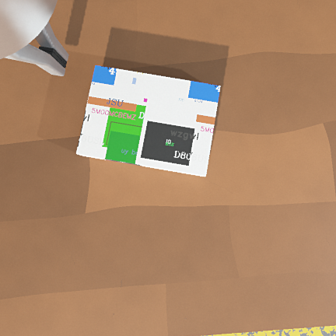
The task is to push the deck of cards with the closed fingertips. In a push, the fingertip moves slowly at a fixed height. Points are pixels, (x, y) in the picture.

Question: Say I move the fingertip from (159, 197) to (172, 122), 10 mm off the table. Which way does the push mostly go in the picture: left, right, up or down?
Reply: up

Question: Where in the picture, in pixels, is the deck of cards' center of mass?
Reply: (150, 121)

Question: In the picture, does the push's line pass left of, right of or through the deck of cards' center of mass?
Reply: Right of it

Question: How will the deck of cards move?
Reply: It slides, and turns counterclockwise by about 30° (seen from above).
